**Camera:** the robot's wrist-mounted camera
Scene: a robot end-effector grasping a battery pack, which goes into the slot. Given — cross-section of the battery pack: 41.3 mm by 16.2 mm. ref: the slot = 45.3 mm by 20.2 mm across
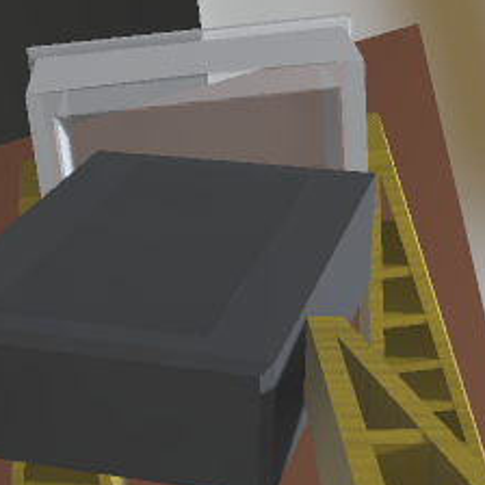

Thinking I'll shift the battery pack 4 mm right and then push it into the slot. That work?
Not yet. That move goes the wrong way. Tilt the battery pack's rear end 18° right and 3° away from the camera, pivoting on its tip. Roll it 5° counterclockwise, as seen from its rear end. Move the battery pack 4 mm left. Then guide it straight in.
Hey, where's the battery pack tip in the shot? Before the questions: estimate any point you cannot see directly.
(234, 211)
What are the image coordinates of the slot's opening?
(202, 165)
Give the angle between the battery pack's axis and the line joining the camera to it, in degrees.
24
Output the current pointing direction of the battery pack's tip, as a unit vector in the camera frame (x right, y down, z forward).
[0.29, -0.43, 0.85]
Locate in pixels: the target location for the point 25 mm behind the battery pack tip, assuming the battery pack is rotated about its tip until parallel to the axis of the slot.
(246, 278)
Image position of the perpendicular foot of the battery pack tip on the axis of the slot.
(209, 217)
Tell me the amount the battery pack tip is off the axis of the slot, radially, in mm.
4
